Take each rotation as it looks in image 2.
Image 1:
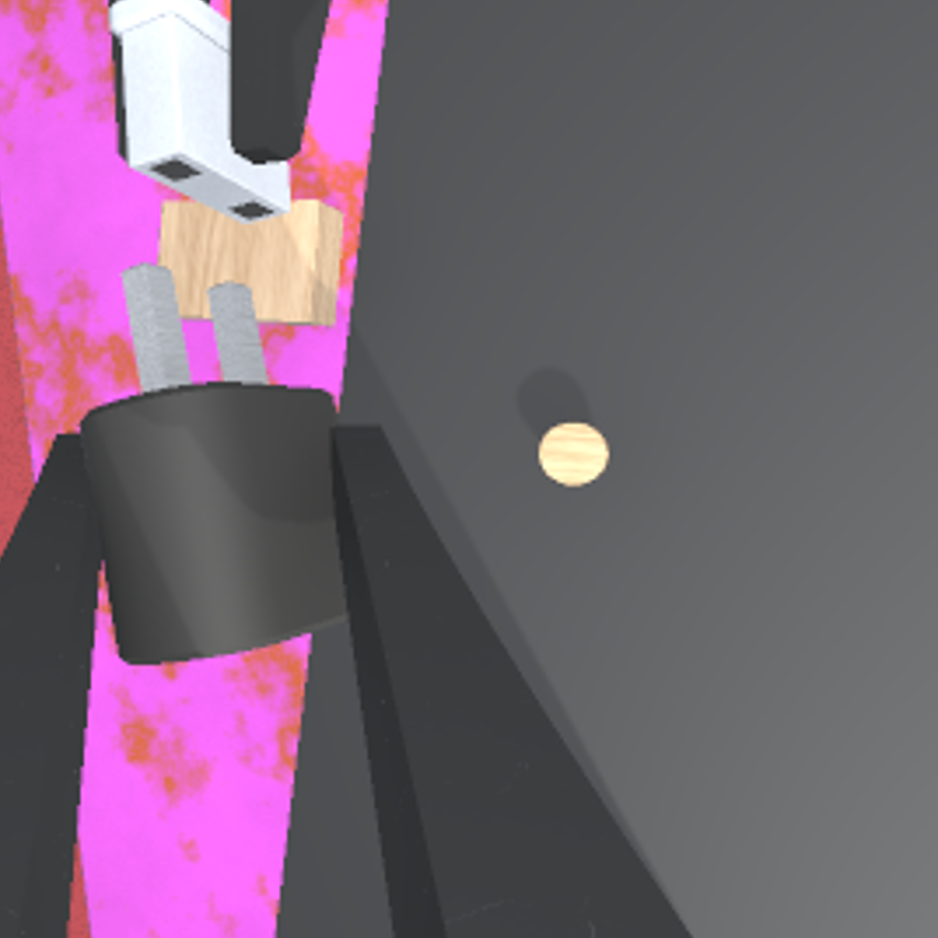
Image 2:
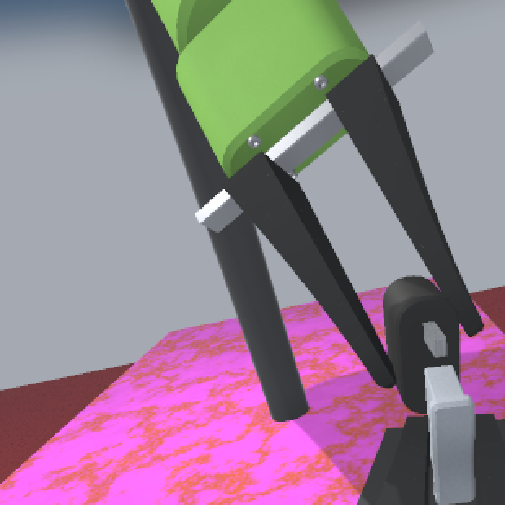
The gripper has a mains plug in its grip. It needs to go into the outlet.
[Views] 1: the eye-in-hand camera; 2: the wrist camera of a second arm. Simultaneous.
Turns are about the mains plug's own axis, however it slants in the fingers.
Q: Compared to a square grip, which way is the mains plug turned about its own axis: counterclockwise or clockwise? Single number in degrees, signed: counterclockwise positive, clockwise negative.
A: -31
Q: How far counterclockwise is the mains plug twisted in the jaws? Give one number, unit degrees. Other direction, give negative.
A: -31
